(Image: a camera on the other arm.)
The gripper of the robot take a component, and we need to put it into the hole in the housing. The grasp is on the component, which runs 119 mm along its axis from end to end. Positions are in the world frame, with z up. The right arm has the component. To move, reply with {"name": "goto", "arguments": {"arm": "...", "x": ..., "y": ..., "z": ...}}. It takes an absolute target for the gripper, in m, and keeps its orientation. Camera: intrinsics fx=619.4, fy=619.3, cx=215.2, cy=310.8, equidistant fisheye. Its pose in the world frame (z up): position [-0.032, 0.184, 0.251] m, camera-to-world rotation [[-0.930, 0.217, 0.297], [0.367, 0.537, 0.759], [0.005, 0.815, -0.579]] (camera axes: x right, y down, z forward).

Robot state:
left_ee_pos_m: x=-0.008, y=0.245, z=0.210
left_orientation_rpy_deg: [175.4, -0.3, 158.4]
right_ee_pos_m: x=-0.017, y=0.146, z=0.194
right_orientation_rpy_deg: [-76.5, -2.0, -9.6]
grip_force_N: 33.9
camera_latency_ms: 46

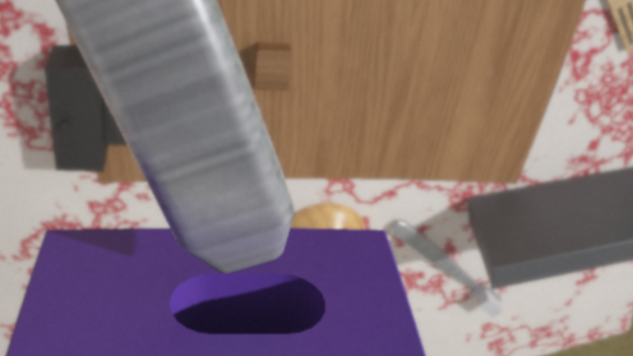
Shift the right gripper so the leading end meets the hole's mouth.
{"name": "goto", "arguments": {"arm": "right", "x": -0.015, "y": 0.150, "z": 0.196}}

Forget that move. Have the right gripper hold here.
{"name": "goto", "arguments": {"arm": "right", "x": -0.017, "y": 0.146, "z": 0.194}}
